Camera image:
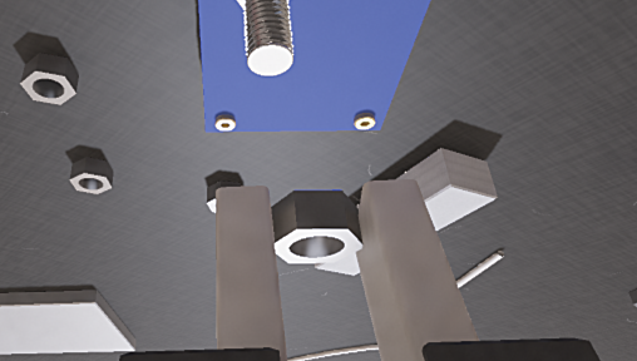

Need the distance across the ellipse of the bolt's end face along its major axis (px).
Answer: 46
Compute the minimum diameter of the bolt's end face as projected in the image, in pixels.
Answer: 31
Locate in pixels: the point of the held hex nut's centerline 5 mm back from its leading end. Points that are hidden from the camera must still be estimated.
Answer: (315, 236)
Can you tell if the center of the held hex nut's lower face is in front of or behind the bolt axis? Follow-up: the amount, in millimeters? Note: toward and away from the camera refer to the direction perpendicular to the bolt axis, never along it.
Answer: 12.2 mm behind
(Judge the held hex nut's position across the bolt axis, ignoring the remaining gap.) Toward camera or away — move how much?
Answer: 12.2 mm toward the camera.
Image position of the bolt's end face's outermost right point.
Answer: (293, 58)
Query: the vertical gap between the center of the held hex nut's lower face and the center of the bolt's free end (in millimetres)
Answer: 21.4
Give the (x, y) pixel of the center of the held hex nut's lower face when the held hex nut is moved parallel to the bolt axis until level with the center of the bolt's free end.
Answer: (301, 102)
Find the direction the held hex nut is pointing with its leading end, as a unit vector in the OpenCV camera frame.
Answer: [0.00, -0.83, 0.55]
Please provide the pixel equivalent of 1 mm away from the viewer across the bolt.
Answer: 4.0
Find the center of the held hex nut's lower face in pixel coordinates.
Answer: (312, 208)
